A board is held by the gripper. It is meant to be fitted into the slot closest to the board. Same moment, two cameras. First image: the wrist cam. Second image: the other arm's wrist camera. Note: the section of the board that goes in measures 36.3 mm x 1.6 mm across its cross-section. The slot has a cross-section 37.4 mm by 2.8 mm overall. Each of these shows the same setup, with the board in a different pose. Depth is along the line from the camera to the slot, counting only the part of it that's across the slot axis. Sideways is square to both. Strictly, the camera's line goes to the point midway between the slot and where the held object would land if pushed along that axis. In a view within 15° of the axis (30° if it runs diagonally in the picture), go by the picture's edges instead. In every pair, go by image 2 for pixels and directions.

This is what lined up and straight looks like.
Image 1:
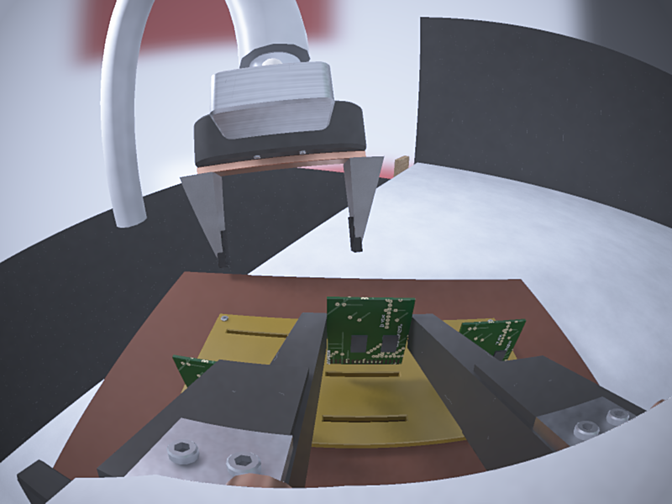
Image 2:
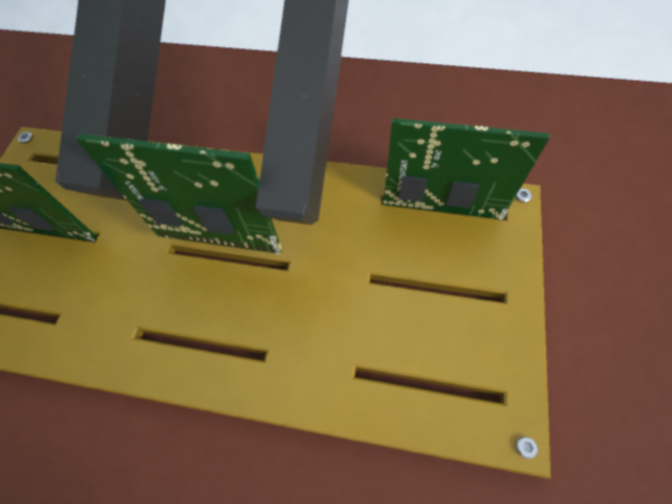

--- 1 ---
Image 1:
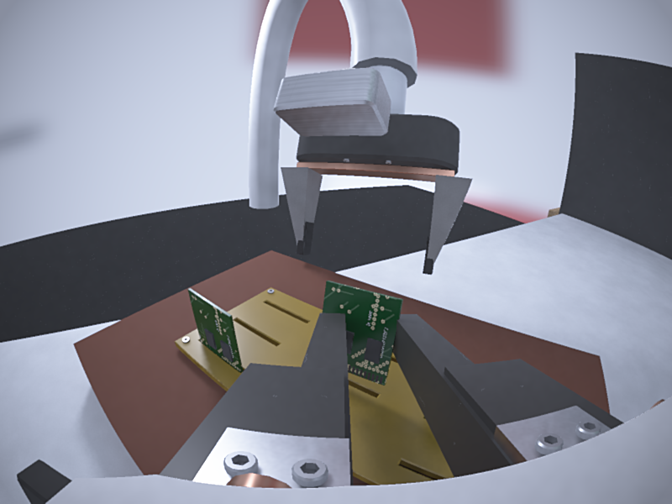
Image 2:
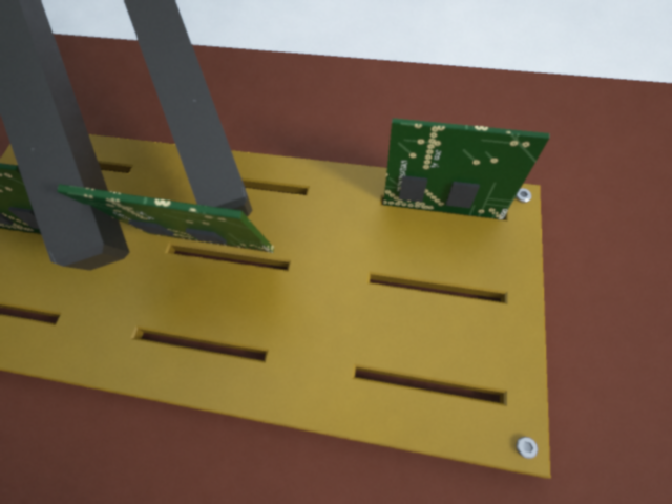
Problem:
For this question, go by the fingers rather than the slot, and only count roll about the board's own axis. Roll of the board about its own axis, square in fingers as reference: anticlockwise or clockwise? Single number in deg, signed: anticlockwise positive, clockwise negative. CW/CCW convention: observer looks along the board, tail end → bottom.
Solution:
-30
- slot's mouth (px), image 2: (227, 256)
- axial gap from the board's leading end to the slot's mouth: 7.5 mm

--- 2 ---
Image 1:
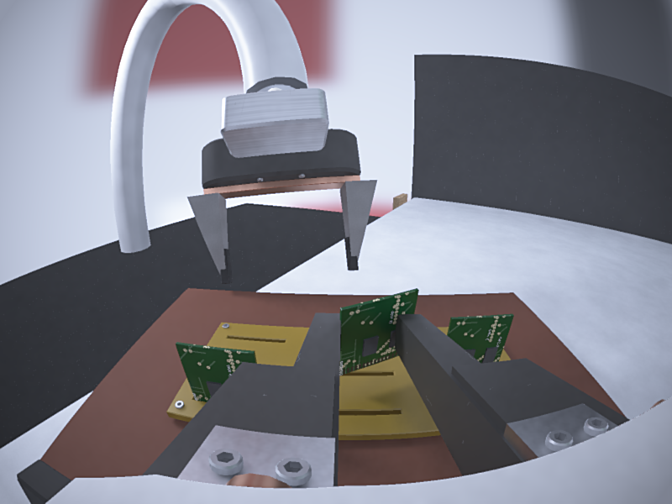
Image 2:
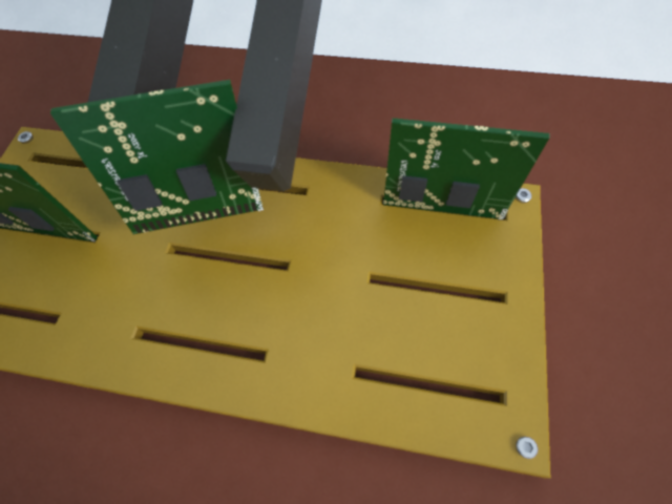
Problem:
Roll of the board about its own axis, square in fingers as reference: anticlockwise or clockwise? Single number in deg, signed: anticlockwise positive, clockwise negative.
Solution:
24
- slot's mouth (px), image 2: (227, 256)
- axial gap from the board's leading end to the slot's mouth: 11.1 mm

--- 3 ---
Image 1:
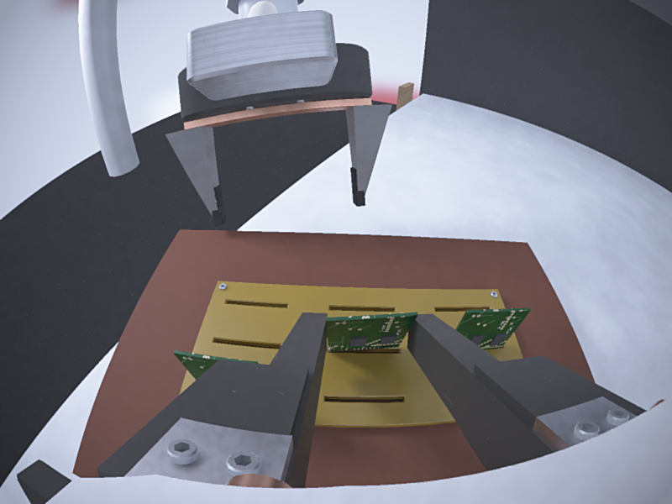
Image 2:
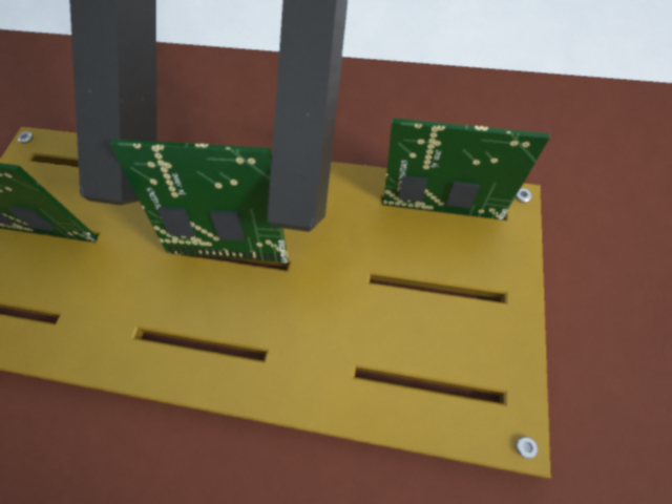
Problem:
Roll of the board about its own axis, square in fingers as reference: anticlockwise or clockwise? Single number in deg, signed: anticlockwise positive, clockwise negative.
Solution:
5
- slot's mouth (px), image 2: (227, 256)
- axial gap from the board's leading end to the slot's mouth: 1.2 mm

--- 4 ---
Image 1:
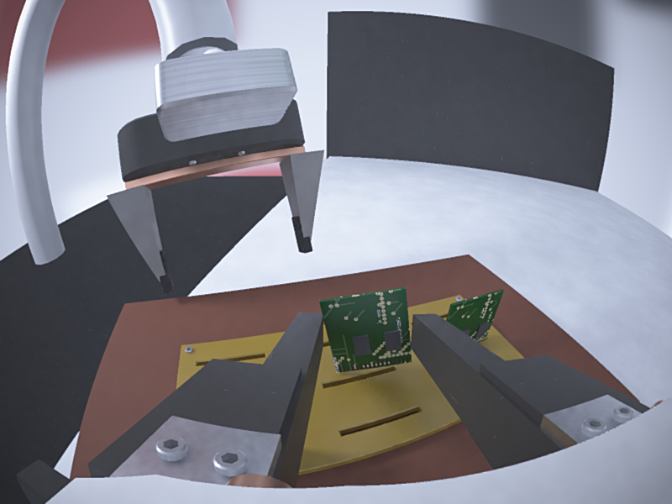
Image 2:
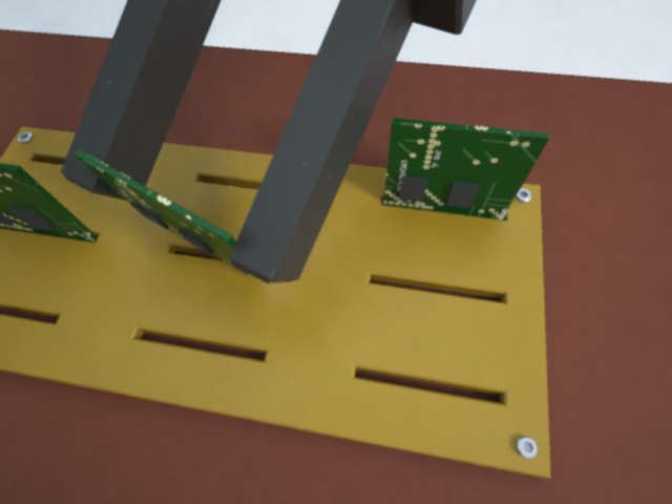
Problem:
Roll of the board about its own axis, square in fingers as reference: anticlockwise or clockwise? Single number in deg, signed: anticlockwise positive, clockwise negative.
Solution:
-1
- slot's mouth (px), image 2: (227, 256)
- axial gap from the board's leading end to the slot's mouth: 4.8 mm

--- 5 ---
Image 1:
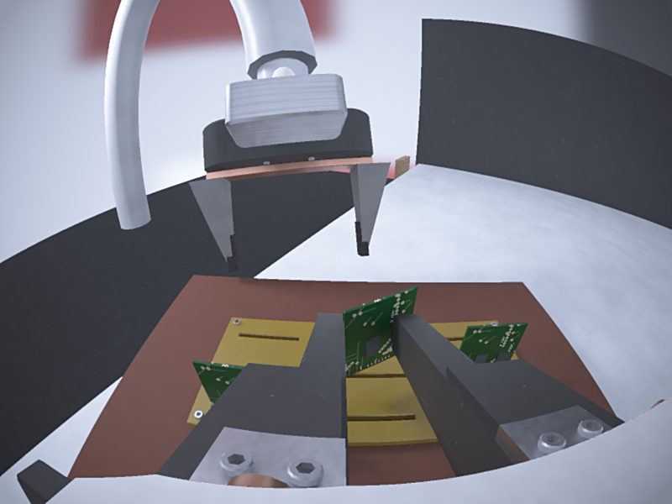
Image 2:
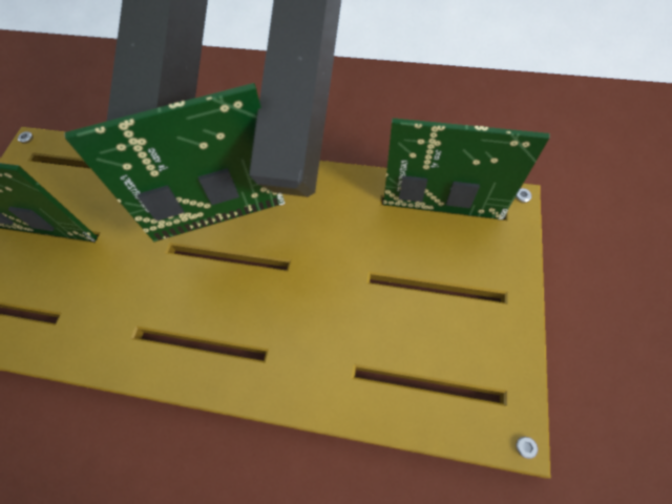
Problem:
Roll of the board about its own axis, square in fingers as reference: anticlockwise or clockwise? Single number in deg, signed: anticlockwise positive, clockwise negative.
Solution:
29
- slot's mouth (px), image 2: (227, 256)
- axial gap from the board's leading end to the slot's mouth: 14.3 mm
